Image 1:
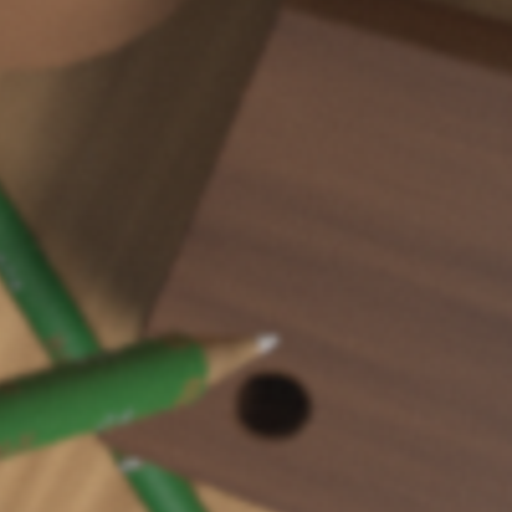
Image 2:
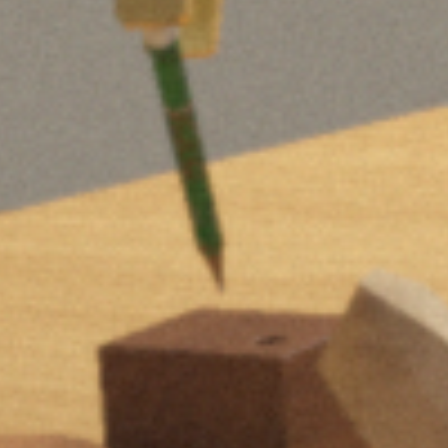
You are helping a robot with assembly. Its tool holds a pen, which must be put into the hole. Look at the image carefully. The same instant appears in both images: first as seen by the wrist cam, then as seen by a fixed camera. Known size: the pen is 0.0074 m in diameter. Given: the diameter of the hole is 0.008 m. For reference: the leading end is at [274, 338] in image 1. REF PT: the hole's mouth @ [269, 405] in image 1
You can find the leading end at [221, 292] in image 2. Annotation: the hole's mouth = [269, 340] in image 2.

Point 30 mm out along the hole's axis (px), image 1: [224, 502]
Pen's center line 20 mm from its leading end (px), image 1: [139, 378]
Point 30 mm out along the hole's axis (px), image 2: [261, 220]
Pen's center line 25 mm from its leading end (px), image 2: [203, 213]
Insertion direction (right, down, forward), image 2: [0.07, 0.99, 0.07]
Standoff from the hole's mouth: 12.0 mm
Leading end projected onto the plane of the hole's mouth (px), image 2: [225, 339]
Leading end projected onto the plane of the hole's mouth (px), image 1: [290, 308]

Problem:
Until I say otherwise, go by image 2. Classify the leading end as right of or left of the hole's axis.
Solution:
Left

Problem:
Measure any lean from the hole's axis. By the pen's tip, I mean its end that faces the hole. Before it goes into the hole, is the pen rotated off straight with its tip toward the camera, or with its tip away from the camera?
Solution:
It's rotated with its tip away from the camera.

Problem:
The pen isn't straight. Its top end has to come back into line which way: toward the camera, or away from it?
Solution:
away

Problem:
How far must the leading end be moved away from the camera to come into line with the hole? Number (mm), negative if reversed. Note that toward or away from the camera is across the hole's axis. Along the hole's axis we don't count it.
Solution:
-3.7

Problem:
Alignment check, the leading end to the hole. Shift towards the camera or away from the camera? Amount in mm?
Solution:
3.7 mm towards

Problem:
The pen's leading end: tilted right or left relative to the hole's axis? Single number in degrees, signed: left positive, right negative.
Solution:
-7

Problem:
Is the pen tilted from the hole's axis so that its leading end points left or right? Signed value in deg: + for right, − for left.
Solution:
7

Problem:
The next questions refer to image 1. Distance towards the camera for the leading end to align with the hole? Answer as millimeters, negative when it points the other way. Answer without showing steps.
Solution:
-11.3

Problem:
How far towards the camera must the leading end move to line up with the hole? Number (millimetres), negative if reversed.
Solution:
-11.3
